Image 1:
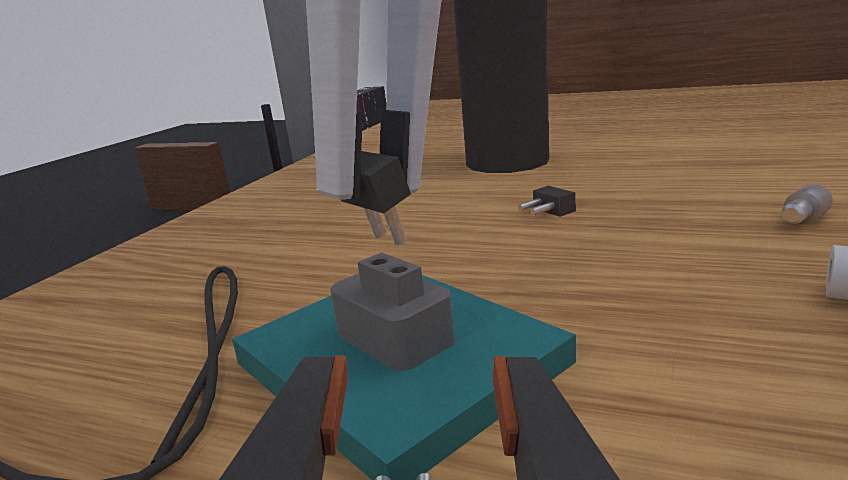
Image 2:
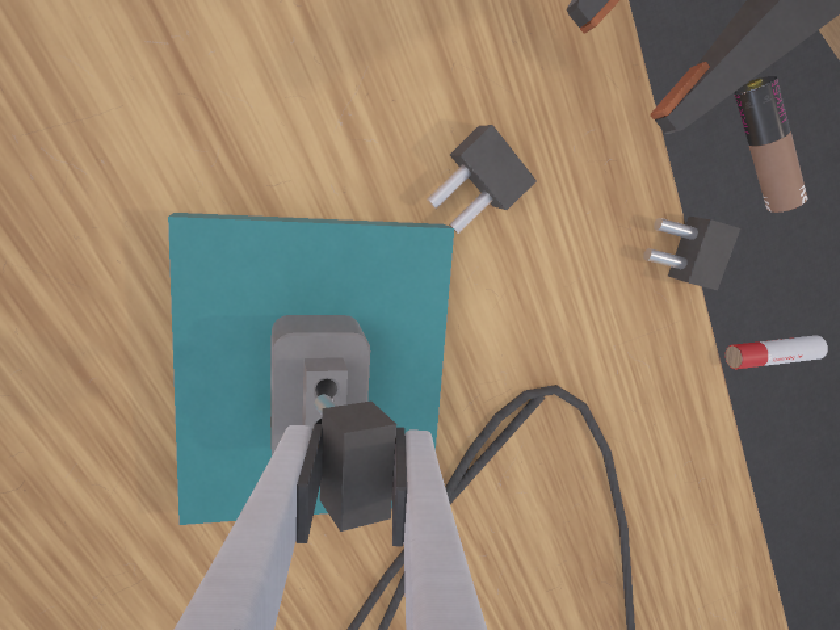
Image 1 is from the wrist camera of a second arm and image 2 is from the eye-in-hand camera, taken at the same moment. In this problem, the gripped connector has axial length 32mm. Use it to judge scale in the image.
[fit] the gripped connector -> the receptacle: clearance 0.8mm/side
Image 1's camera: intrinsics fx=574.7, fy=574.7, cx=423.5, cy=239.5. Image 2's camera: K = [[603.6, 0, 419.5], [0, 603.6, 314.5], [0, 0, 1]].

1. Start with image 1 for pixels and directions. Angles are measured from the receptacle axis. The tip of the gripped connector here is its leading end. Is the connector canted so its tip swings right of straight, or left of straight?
Right
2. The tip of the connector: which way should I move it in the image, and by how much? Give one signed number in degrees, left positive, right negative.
11.9°
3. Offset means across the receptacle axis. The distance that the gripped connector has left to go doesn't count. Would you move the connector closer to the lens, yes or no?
Yes
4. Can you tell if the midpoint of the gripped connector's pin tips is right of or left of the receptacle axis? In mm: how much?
2.1 mm right
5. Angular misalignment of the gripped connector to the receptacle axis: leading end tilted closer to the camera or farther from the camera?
Farther
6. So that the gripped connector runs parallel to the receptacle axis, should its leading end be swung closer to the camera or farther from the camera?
Closer
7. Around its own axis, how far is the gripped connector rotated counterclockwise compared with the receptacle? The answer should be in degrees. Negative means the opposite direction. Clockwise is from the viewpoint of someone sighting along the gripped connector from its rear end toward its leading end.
0.3
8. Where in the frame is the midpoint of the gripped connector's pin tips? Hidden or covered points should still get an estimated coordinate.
(390, 237)
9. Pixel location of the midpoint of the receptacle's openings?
(388, 264)
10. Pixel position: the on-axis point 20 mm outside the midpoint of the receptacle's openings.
(381, 213)
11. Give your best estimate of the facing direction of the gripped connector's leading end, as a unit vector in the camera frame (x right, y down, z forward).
[0.29, 0.82, 0.50]
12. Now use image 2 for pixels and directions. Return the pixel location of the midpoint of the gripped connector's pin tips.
(322, 422)
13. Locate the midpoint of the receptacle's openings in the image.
(326, 409)
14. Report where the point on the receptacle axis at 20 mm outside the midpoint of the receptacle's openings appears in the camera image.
(333, 441)
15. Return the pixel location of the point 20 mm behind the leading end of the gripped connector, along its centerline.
(350, 456)
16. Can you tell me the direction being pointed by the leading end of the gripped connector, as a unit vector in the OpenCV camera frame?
[-0.48, -0.26, 0.84]
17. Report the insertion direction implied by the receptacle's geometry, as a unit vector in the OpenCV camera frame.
[-0.24, -0.27, 0.93]
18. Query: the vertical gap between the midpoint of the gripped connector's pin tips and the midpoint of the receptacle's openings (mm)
10.2
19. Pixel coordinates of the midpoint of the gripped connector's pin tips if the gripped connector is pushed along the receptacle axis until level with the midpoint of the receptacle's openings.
(318, 407)
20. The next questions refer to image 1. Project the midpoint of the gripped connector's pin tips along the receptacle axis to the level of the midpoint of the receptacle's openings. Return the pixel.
(393, 263)
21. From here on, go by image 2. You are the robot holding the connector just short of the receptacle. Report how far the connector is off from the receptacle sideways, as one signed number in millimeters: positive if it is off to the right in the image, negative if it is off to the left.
-1.9 mm
